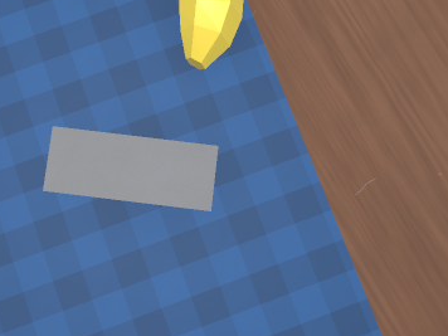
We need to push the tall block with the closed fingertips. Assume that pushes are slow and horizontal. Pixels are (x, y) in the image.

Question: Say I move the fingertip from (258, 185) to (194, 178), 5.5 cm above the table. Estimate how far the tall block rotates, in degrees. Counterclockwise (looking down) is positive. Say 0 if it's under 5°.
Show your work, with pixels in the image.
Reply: In the image, it goes mostly left.
The center of mass is at (139, 173). Projected to the push's height, it's at (135, 171).
The push's line passes through the center of mass.
Pushing left, through the center of mass, slides it with almost no turn.
Answer: 0
